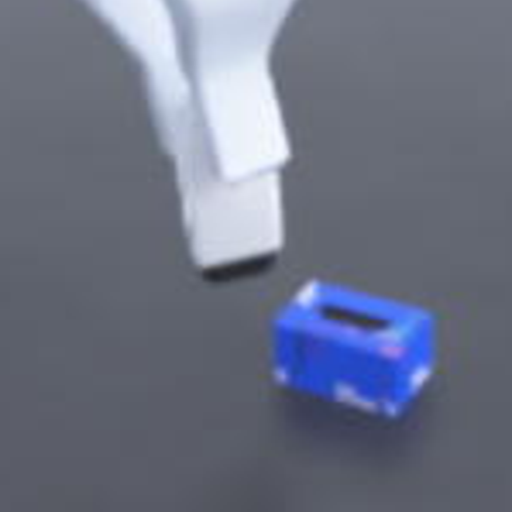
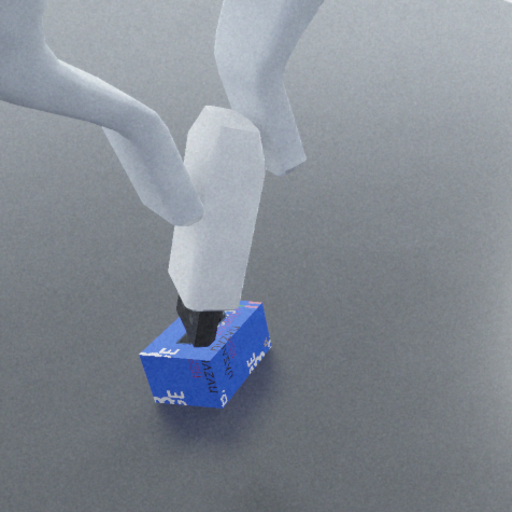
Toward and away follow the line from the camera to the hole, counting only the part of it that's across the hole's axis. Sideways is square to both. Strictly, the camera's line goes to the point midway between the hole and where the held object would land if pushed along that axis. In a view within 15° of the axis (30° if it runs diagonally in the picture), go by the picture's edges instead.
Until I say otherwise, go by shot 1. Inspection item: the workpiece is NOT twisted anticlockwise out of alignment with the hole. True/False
False
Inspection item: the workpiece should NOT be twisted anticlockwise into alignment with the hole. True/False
True
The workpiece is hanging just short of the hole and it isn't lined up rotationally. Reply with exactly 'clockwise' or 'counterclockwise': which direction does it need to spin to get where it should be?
clockwise
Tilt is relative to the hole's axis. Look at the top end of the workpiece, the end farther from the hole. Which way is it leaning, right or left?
Left
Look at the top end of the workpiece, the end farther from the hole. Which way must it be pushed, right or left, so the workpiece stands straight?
Right
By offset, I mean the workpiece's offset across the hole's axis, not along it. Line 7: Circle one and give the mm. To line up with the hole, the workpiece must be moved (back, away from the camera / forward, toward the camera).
Back, away from the camera, 0.7 mm
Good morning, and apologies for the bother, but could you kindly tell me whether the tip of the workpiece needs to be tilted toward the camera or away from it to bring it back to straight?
Toward
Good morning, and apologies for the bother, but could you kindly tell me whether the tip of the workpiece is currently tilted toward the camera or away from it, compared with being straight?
Away
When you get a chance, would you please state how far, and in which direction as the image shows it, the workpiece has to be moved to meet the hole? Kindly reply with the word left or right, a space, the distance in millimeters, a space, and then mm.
right 21.2 mm
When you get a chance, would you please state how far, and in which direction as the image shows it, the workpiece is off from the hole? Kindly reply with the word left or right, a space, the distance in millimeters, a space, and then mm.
left 21.2 mm
